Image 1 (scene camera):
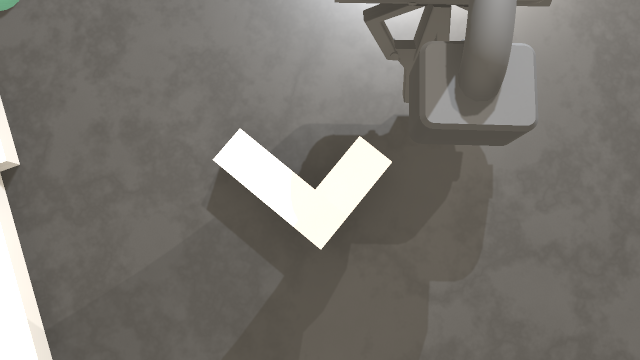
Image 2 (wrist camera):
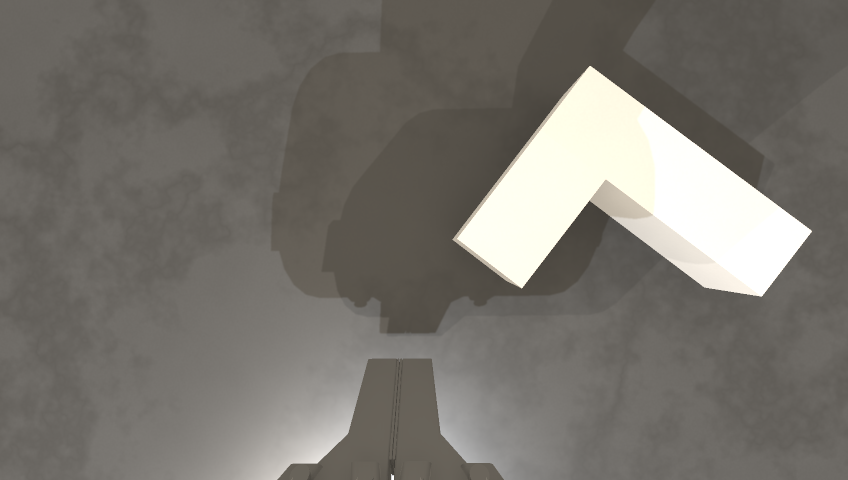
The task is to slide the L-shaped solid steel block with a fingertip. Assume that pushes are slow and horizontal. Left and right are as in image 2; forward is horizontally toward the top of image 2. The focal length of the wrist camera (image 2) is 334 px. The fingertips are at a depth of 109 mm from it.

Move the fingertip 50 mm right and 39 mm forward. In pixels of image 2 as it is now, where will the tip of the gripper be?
(553, 247)

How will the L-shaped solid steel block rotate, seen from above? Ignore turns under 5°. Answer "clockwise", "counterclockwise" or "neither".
neither

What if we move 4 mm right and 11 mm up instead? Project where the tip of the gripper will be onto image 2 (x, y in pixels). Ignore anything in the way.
(412, 380)
